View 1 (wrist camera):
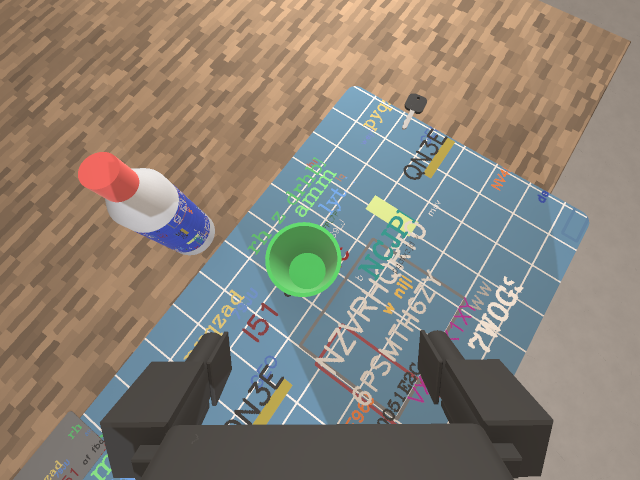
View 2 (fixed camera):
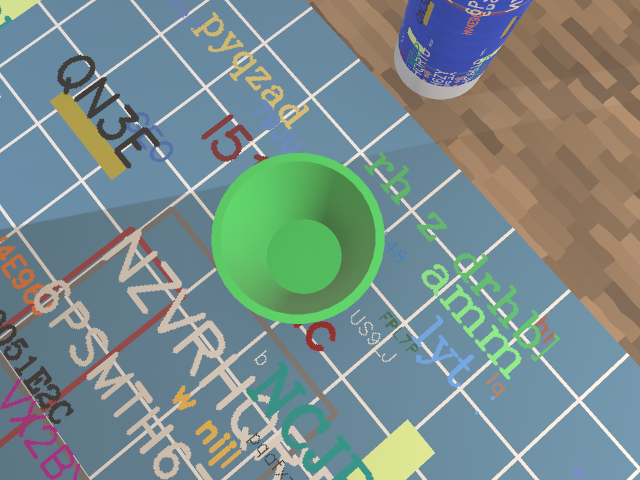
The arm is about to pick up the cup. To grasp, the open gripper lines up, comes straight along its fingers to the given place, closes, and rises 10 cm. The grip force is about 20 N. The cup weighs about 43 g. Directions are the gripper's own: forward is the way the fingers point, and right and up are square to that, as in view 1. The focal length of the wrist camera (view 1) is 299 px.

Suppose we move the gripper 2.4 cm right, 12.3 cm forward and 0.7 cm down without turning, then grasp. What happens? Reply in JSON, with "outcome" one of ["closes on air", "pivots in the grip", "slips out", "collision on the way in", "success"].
{"outcome": "collision on the way in"}

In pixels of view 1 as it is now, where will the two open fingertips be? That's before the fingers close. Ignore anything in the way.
(296, 274) and (401, 273)

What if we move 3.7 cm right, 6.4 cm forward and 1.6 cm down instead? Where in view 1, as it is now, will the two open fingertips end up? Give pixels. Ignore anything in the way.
(307, 315) and (439, 314)

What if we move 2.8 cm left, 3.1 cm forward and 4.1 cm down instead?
(207, 376) and (355, 375)

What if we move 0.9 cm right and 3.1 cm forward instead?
(259, 319) and (417, 318)

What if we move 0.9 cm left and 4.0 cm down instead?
(221, 413) and (397, 412)

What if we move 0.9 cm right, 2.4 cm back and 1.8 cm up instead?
(230, 347) and (459, 346)

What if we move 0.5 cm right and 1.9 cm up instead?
(236, 318) and (430, 316)

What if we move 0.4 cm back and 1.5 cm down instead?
(230, 379) and (418, 378)

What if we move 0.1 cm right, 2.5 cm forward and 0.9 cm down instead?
(245, 338) and (406, 337)
